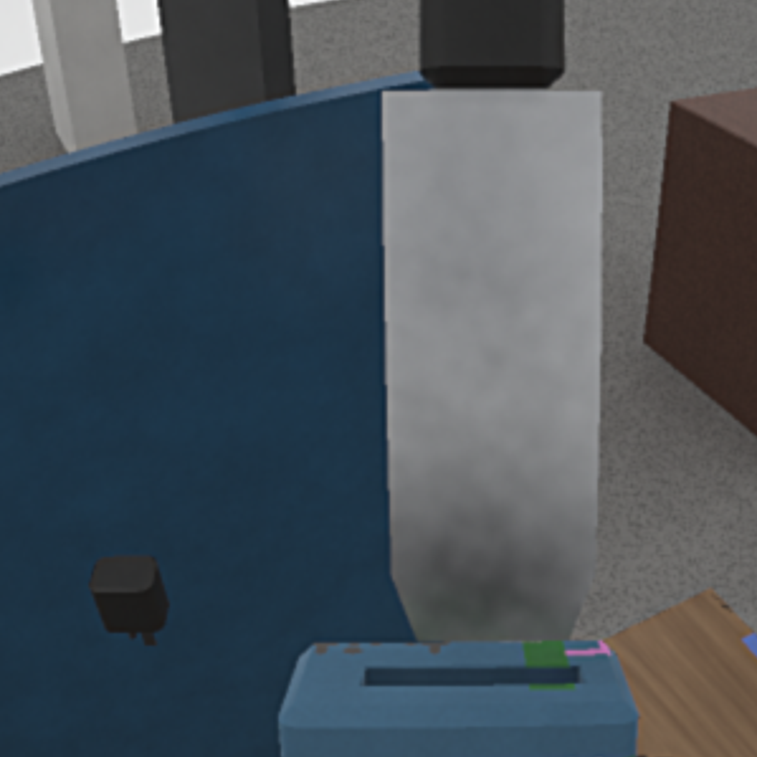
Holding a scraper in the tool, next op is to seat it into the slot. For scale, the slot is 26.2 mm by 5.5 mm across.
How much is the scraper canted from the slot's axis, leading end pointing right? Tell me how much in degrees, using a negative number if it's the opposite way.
0
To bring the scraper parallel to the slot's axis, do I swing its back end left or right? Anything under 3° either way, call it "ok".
ok
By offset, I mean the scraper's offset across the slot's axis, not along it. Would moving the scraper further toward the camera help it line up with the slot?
No
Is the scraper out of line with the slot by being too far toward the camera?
Yes
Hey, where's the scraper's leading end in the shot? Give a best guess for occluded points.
(493, 639)
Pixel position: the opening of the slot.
(472, 675)
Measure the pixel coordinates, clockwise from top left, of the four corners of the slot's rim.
(365, 666), (579, 664), (584, 682), (361, 685)
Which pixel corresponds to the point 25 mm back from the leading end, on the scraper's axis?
(493, 421)
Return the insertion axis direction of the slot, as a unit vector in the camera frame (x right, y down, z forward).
[0.01, 0.96, 0.28]
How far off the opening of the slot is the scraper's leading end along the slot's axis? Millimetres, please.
6.6 mm
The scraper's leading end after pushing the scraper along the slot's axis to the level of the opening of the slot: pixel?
(493, 692)
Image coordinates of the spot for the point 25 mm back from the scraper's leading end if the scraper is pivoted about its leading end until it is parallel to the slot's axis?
(493, 421)
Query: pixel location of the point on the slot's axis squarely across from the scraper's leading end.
(472, 624)
